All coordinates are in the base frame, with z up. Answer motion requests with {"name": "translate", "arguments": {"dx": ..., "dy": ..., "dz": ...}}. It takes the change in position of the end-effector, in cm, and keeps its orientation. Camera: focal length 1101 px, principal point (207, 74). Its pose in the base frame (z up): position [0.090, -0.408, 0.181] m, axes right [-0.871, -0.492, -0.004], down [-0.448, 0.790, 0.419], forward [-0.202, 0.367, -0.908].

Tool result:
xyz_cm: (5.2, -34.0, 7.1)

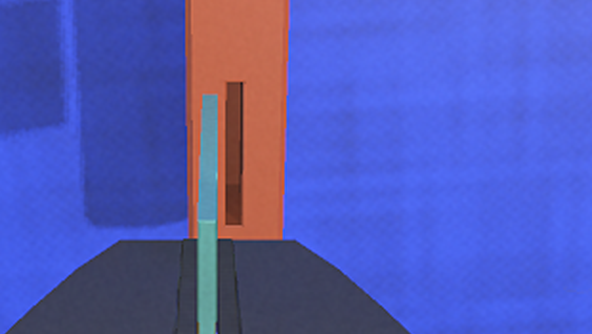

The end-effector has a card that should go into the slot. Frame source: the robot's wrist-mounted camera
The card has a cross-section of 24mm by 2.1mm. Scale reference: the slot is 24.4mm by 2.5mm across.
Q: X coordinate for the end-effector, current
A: 5.2 cm
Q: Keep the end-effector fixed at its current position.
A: {"name": "translate", "arguments": {"dx": 0.0, "dy": 0.0, "dz": 0.0}}
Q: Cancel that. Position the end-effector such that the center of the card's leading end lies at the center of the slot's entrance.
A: {"name": "translate", "arguments": {"dx": -0.5, "dy": 0.1, "dz": -1.0}}
